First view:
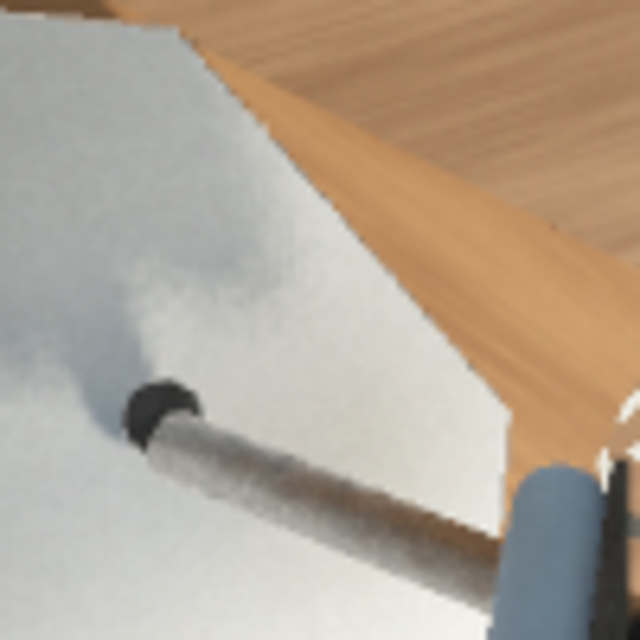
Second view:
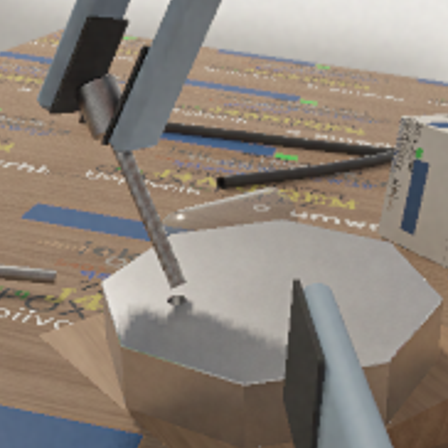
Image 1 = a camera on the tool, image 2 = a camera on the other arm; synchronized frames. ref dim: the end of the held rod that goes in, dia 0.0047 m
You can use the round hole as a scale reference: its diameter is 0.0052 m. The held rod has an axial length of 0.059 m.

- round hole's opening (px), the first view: x=163, y=418
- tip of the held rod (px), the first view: x=175, y=445
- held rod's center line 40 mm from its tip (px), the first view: x=616, y=627
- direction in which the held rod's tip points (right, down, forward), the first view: [-0.78, -0.28, 0.55]
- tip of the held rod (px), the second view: x=178, y=285
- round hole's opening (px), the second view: x=177, y=300
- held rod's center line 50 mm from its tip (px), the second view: x=106, y=114
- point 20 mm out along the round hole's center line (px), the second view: x=173, y=233
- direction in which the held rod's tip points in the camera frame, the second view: [0.39, 0.92, 0.03]
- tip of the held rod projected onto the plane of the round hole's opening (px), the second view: x=179, y=297
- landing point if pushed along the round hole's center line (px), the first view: x=164, y=438

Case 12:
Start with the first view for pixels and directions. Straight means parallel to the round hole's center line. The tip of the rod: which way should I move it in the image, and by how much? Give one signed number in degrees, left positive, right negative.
-29.7°

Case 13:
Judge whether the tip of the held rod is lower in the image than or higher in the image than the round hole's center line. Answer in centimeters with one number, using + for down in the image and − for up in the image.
0.1

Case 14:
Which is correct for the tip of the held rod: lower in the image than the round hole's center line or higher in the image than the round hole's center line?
lower

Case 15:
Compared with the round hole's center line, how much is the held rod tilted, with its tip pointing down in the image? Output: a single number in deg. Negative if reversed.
-10.8

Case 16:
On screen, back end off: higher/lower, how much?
Lower, 10.8°

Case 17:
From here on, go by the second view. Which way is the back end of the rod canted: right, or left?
It's canted left.

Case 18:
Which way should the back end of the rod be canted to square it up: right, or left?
It should be canted right.
